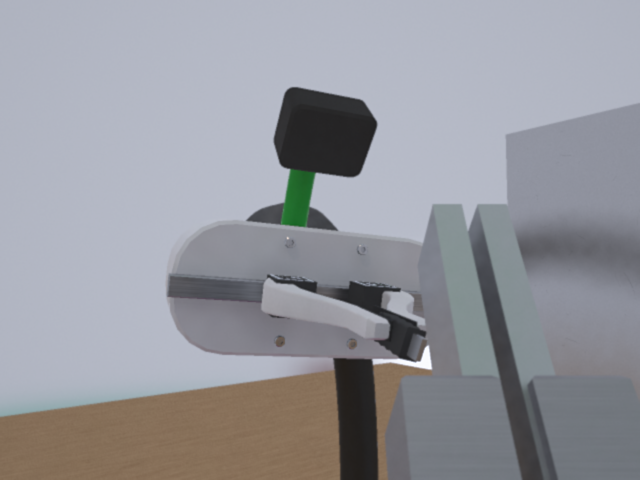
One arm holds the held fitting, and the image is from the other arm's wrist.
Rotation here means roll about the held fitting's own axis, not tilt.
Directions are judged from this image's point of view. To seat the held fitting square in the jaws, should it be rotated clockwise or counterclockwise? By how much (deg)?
counterclockwise, 10°
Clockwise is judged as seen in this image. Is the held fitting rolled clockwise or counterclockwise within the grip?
clockwise
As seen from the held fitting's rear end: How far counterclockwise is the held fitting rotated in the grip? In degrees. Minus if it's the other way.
10
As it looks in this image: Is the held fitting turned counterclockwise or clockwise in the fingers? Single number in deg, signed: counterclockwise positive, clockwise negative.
-10
